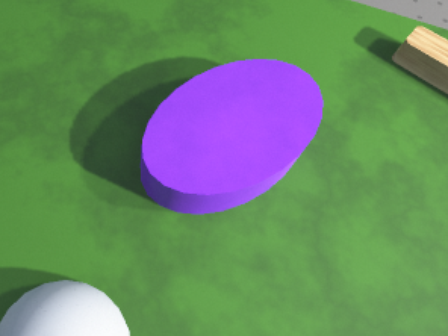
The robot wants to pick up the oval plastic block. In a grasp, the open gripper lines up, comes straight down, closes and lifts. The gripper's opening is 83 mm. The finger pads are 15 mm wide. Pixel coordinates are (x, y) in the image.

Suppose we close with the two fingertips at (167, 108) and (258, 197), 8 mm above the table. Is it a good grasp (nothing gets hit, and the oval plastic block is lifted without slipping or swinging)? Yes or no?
Yes
